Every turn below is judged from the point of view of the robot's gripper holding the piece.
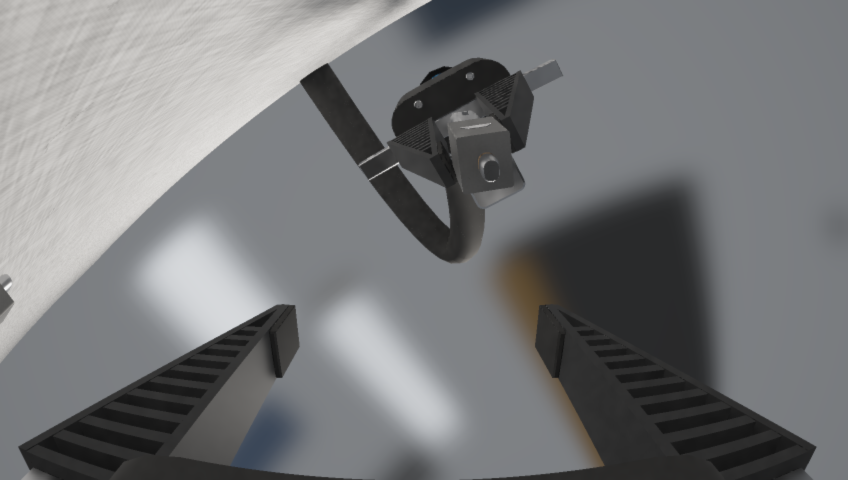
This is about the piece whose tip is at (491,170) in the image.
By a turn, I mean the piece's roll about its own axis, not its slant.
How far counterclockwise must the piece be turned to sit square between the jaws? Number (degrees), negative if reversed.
-21

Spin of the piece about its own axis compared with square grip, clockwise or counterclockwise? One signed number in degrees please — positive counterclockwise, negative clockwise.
21
